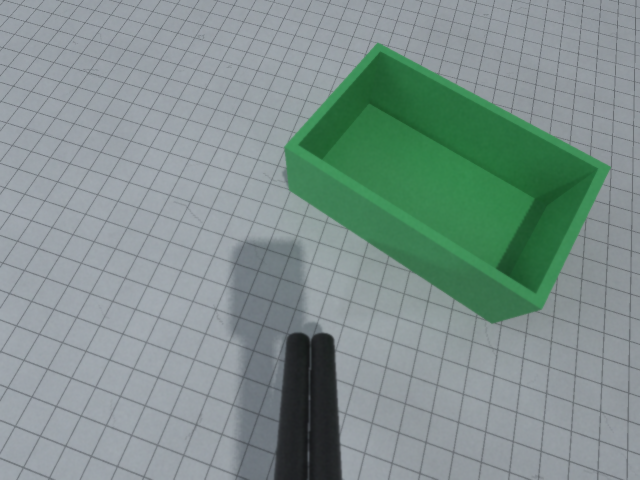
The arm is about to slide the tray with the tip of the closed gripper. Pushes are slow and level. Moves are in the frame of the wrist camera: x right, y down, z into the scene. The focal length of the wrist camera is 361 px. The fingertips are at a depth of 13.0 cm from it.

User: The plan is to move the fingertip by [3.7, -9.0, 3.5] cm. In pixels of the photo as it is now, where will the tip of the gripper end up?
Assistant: [393, 133]

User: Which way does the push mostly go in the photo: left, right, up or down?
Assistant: up

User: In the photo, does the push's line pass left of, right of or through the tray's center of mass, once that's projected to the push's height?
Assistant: Left of it

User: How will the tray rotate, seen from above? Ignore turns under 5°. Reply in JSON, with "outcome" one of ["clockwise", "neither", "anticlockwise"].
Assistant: {"outcome": "clockwise"}

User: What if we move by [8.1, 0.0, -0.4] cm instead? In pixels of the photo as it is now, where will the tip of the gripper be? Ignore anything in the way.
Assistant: [541, 358]

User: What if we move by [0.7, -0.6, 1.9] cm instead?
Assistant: [329, 325]
